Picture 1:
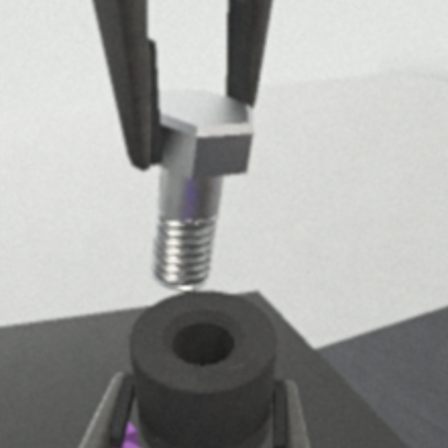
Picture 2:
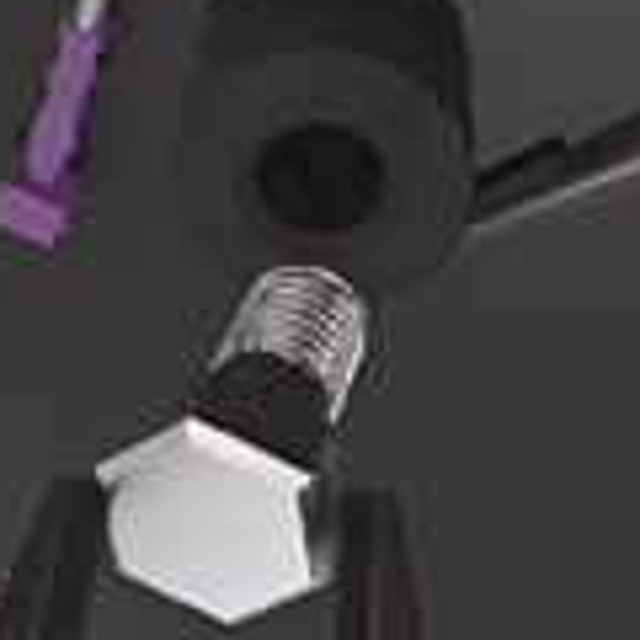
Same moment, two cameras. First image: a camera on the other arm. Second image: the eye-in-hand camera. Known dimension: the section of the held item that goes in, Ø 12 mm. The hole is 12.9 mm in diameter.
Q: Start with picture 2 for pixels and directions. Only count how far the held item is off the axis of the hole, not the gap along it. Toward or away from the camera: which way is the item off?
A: Away from the camera
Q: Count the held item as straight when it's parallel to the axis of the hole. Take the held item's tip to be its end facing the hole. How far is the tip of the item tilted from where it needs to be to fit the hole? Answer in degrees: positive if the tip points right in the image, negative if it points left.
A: +12°
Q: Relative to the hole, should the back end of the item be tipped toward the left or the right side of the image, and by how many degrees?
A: Toward the right side, 12 degrees
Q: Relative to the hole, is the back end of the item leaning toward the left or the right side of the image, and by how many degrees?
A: Toward the left side, 12 degrees
